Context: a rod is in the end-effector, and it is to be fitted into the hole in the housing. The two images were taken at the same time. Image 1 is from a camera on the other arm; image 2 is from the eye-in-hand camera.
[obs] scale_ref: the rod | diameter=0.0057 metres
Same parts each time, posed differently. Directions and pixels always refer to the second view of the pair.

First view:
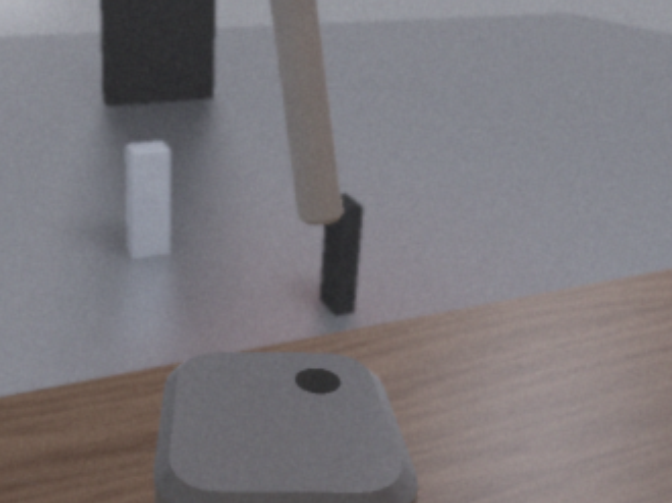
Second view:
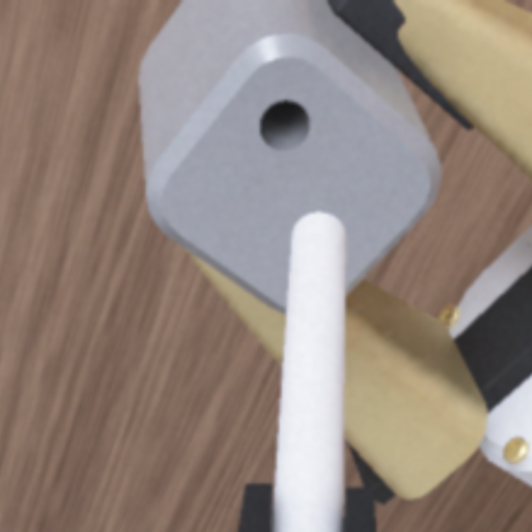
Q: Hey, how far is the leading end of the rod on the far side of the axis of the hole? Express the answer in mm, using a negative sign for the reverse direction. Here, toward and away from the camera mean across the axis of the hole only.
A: 1.7

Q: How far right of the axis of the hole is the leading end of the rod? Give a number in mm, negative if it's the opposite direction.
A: 0.5
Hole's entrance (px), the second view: (284, 125)

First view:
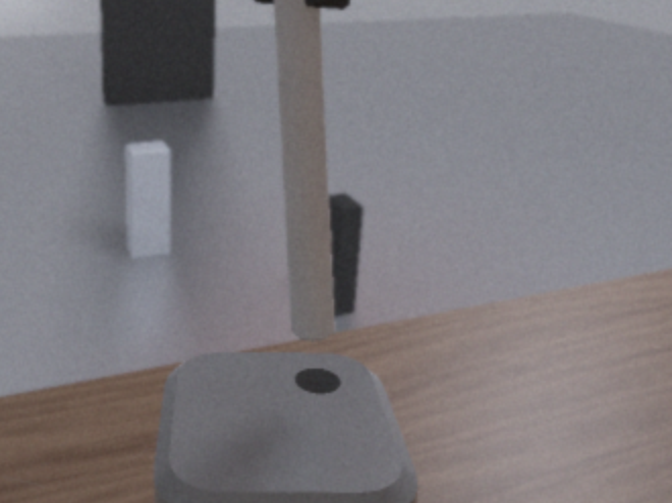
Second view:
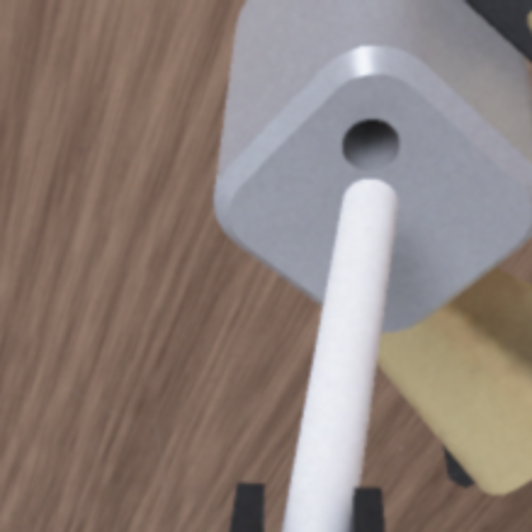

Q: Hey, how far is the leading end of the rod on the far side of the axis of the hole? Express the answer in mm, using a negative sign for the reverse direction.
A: 1.4

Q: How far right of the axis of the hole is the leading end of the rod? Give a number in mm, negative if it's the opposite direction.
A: 0.0
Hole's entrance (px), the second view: (370, 145)

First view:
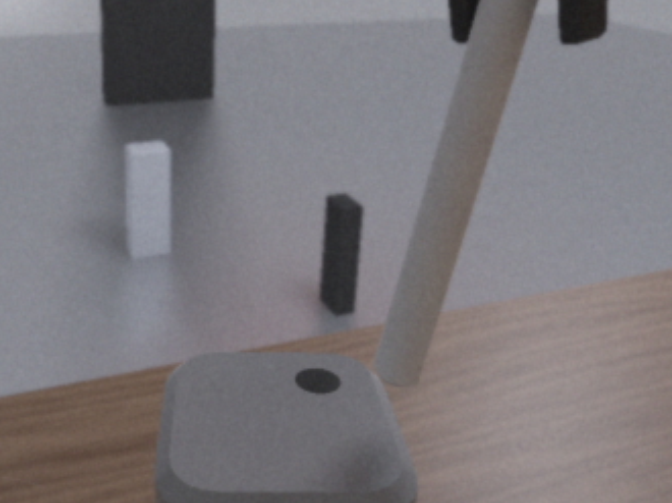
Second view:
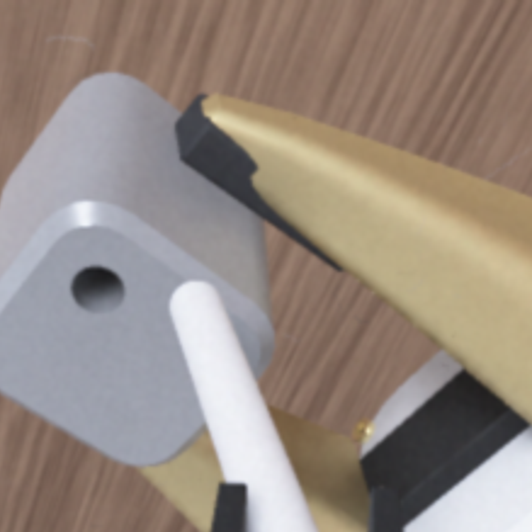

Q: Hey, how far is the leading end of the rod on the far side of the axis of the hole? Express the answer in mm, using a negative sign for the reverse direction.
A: -2.8

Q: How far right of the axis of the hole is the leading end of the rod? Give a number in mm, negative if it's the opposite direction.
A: 10.9
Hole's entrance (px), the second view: (98, 290)

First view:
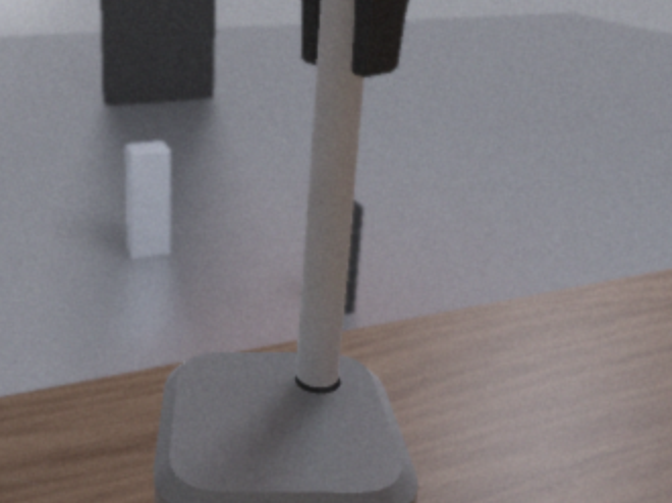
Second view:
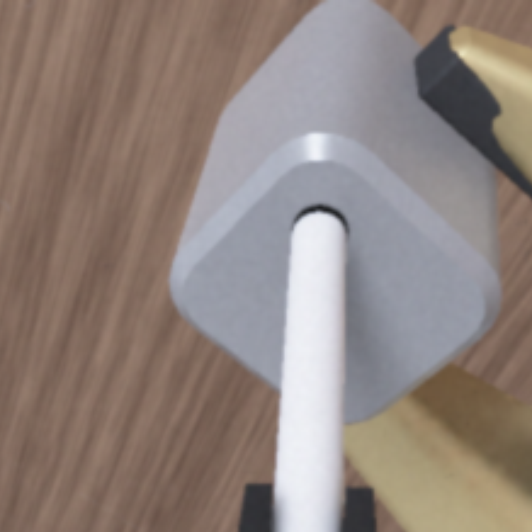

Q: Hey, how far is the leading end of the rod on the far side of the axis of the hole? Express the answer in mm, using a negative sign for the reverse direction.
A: 0.1

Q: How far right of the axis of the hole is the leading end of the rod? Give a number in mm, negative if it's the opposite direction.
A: -0.1
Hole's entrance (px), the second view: (320, 231)

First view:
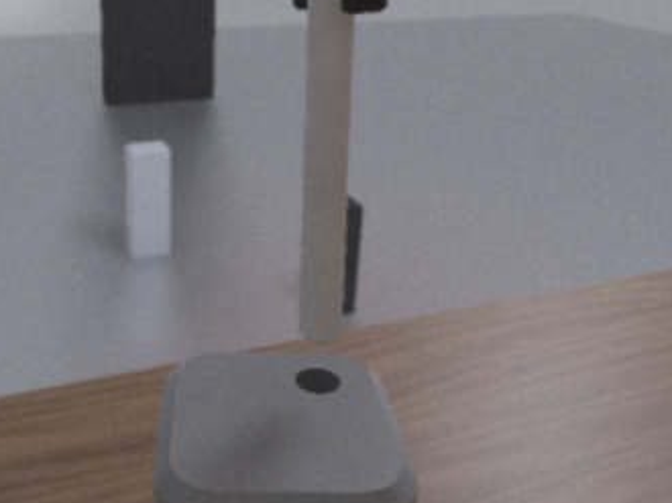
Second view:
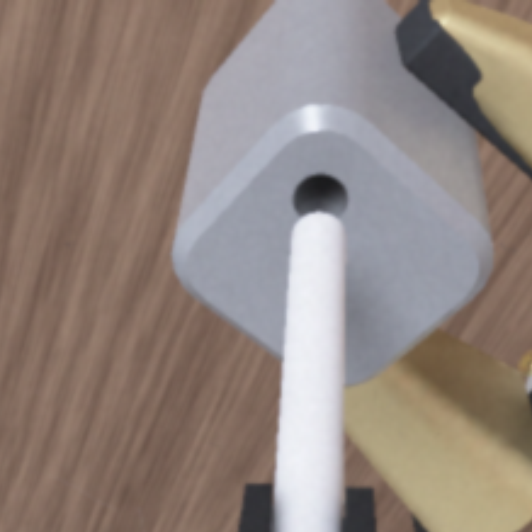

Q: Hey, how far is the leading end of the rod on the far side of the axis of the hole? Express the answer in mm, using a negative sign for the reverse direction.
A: 0.0

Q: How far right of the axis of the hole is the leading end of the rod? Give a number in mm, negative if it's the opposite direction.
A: 0.0
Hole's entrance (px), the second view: (320, 199)

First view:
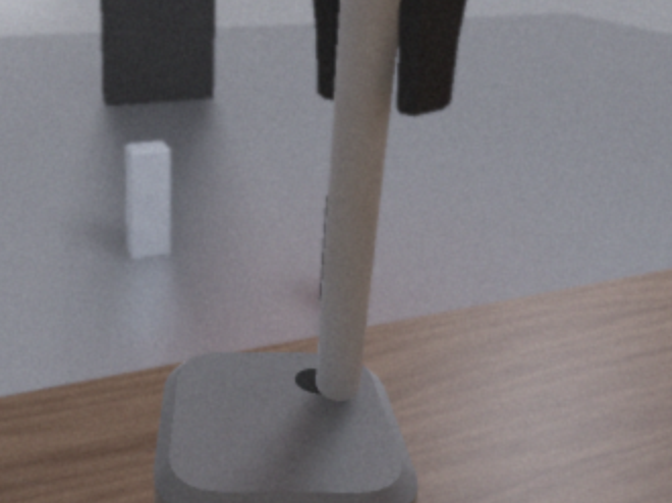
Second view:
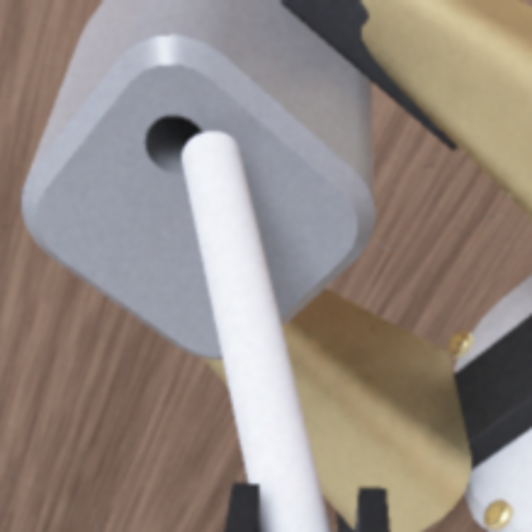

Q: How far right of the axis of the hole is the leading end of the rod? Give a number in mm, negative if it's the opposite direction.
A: 3.3
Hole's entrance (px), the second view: (175, 145)
